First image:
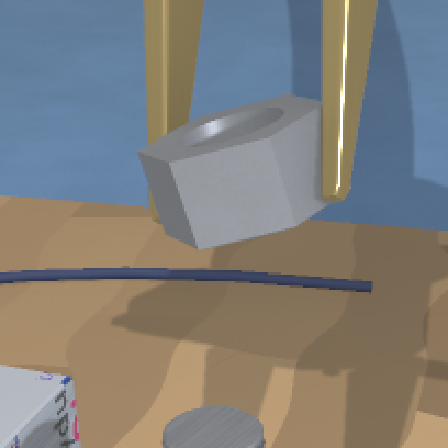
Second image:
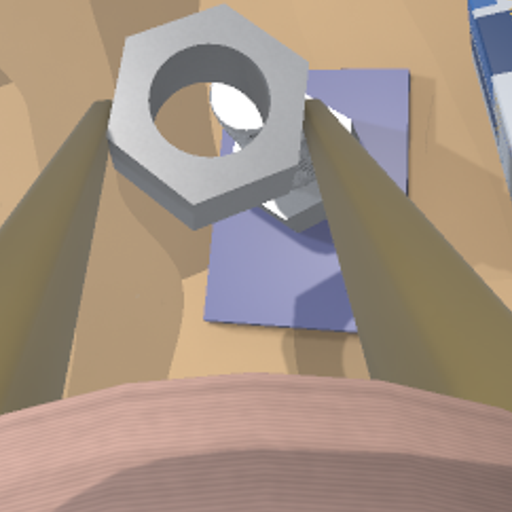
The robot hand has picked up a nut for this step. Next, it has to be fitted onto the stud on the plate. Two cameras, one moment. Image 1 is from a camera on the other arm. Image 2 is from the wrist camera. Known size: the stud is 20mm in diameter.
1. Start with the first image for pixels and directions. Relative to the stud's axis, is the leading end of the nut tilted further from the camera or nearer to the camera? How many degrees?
Nearer, 7°
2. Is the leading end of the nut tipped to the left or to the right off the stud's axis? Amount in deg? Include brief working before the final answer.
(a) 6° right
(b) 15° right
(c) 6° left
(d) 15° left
Leading end at (257, 212)
10 mm back along its center line: (242, 162)
If it were straight, that would be at (256, 162)
The difference has a component of 14.0 px to the left
At about 5.38 px/mm, that's 14.0 / 5.38 = 2.6 mm
Its upper end leans asin(2.6 / 10) = 15° that way, so its leading end points to the right
Answer: b
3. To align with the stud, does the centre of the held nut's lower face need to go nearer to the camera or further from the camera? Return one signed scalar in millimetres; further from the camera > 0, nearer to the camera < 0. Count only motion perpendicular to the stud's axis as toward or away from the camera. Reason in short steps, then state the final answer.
The first image: leading end at (257, 212), stud at (213, 430)
The second image: leading end at (208, 133), stud at (249, 91)
Let g be the gap along the axis, d the offset away from the first image's camera, and s the offset to the right in the first image
s ≈ 10.2 mm
In the first image it looks 40.8 mm out along the axis: 0.86 g + 0.51 d - 0.01 s = 40.8
In the second image it looks -2.1 mm out along the axis: 0.42 g - 0.91 d + 0.02 s = -2.1
Solving: g = 36.2 mm, d = 19.2 mm
Answer: -19.2
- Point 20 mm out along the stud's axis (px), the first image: (208, 336)
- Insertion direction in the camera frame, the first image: [-0.02, 0.86, 0.51]
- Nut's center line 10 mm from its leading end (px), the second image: (209, 113)
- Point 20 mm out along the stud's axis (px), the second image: (226, 58)
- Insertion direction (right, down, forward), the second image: [0.28, 0.41, 0.87]
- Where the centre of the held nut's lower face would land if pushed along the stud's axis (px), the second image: (254, 184)
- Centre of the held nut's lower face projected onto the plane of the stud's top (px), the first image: (263, 378)
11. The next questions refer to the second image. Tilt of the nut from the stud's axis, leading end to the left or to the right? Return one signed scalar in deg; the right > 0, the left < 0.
-17
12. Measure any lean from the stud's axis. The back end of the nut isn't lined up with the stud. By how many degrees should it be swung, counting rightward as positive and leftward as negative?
-17°
